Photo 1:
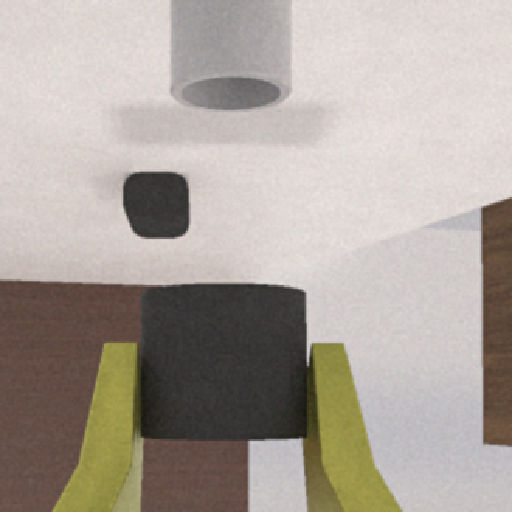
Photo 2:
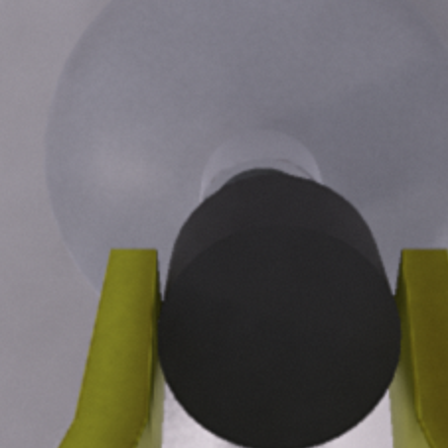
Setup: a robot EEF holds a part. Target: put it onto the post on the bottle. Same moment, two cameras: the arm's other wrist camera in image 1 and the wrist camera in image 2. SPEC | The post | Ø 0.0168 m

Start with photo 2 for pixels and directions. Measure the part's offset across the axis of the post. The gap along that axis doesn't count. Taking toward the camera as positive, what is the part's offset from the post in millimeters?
1.3 mm
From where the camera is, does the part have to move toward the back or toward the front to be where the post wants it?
back
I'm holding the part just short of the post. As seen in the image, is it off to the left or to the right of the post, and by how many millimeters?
To the right, 1.0 mm
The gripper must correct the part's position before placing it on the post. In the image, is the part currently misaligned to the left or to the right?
To the right
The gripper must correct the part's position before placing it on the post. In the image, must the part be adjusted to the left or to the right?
To the left
